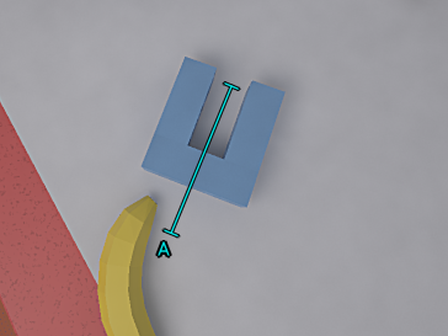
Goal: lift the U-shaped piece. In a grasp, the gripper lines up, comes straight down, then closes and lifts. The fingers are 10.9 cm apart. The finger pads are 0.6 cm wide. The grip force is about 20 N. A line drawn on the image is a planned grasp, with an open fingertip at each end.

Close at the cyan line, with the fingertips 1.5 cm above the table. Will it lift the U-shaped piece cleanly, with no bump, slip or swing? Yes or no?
Yes
